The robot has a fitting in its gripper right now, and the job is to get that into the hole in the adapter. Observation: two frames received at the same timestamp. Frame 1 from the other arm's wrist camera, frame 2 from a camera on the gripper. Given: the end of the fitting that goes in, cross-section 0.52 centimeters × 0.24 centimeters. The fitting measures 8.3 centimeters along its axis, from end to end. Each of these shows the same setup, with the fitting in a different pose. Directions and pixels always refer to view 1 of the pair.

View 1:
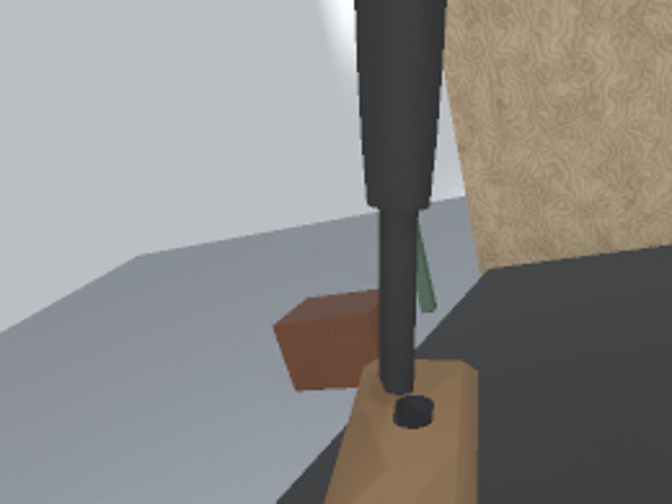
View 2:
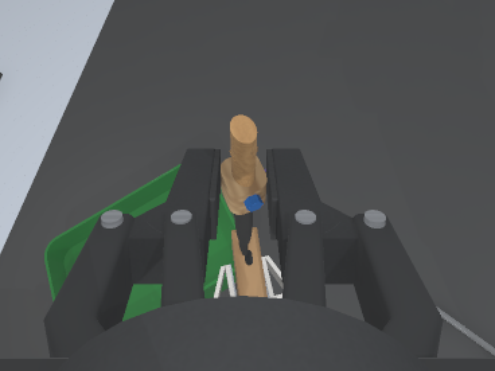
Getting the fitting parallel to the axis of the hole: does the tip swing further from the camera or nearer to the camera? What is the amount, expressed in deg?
further, 6 deg
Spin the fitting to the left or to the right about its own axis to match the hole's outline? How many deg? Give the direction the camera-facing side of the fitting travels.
left, 14 deg

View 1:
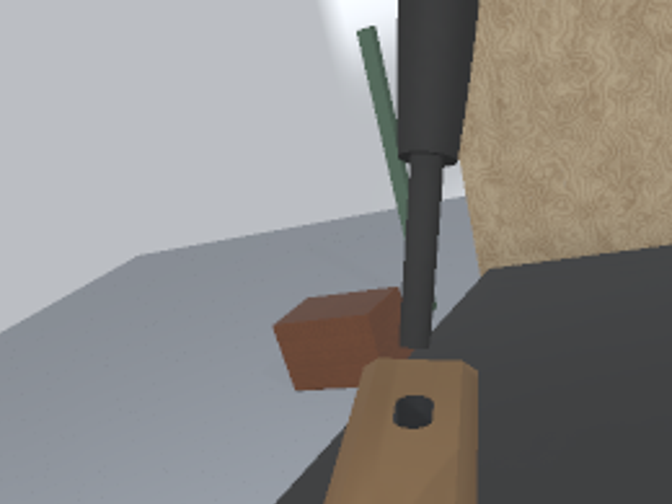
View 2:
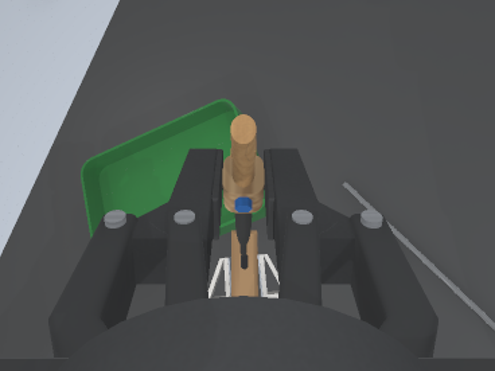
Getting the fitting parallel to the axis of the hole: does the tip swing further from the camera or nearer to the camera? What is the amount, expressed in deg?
further, 18 deg
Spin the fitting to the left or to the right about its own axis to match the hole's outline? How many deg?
0 deg

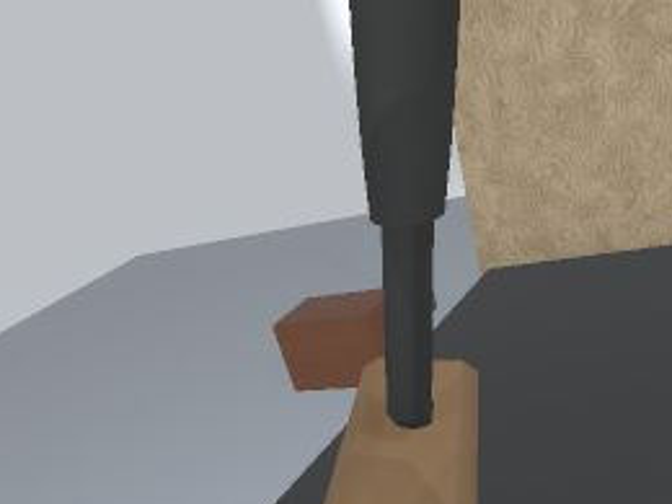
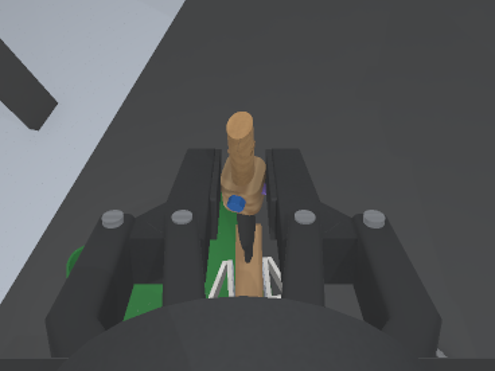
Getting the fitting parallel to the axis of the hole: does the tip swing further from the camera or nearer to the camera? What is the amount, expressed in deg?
further, 2 deg
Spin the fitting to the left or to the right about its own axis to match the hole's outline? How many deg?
right, 16 deg

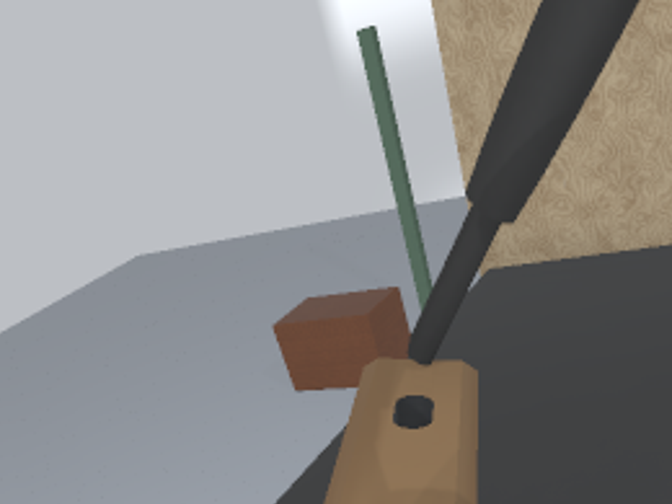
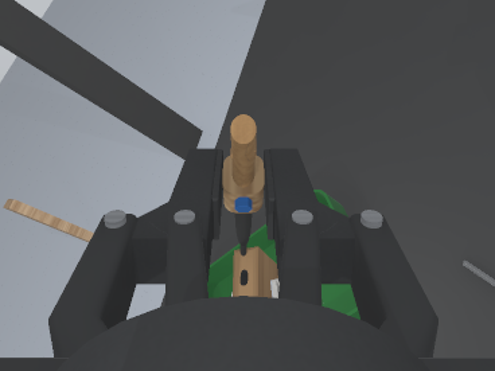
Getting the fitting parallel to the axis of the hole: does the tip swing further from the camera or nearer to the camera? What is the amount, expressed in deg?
nearer, 3 deg
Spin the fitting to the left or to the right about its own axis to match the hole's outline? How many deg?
left, 1 deg
